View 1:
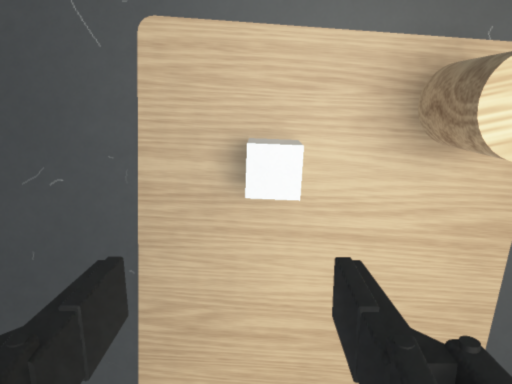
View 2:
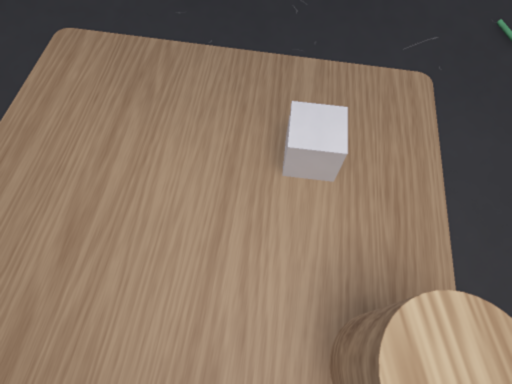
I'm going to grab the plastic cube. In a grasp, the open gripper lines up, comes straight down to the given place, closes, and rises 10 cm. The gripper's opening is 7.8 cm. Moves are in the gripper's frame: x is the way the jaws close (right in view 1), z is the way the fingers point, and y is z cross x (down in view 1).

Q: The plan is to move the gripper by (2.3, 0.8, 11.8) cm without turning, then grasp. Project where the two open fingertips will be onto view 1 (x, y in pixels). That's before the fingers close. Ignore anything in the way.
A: (220, 215) and (334, 215)

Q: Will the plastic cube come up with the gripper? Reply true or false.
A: false
